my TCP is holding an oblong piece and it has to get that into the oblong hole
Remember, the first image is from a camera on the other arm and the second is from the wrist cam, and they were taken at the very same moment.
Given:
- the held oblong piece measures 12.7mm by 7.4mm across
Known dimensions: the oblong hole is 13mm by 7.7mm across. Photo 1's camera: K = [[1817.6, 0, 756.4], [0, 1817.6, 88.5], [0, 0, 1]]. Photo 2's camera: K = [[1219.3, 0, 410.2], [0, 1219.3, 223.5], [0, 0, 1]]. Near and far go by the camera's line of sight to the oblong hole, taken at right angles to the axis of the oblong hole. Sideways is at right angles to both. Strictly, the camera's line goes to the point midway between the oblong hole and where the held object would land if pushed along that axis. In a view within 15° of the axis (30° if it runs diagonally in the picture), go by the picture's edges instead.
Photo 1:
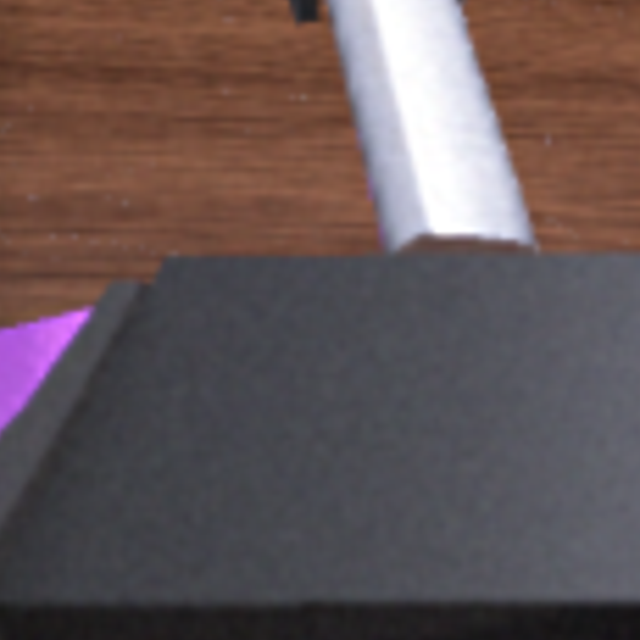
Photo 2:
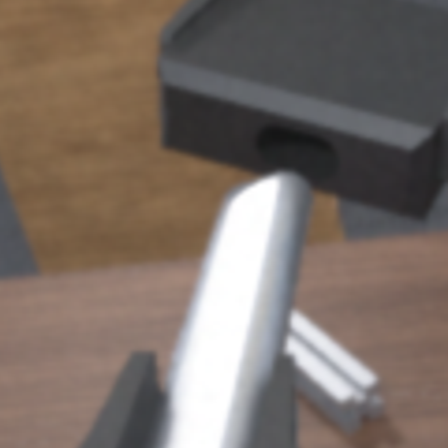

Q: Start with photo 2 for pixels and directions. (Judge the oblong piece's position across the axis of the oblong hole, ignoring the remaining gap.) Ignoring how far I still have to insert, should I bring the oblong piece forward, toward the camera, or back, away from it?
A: I should bring it forward.
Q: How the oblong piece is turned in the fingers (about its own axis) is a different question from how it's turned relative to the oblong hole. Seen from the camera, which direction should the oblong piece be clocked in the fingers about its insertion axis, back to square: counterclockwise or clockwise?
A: clockwise
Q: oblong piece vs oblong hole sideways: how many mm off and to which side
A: 1.1 mm, right
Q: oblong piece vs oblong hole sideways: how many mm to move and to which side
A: 1.1 mm, left
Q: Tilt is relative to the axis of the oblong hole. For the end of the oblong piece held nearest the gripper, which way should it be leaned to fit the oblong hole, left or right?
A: left
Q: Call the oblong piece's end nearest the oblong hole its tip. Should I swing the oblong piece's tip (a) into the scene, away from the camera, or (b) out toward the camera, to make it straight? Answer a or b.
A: b
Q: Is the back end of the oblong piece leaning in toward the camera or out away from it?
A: toward
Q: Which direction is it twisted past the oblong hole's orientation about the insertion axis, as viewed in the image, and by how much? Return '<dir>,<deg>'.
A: counterclockwise,25
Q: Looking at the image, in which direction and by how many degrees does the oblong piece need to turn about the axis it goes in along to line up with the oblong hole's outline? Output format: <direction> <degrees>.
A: clockwise 25
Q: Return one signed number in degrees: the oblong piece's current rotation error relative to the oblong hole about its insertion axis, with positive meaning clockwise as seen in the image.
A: -25
